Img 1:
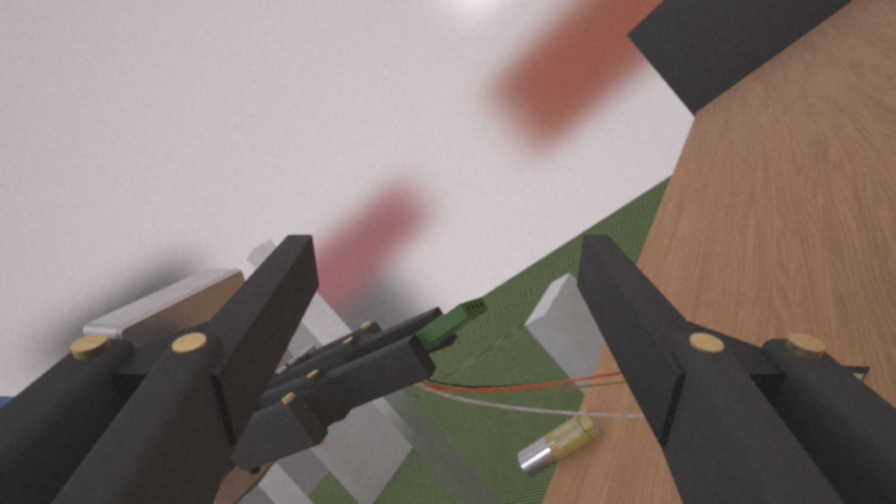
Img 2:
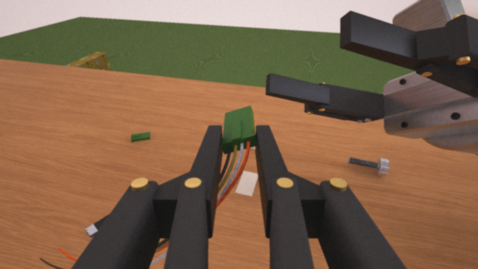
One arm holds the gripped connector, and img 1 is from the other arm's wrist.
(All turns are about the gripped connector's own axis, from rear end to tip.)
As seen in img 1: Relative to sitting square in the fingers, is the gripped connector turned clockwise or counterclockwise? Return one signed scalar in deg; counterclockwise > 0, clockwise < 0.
-18.8
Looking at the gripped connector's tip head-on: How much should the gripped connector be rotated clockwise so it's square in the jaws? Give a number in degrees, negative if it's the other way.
-18.8
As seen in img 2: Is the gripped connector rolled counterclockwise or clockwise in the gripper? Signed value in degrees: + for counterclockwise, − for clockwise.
18.8
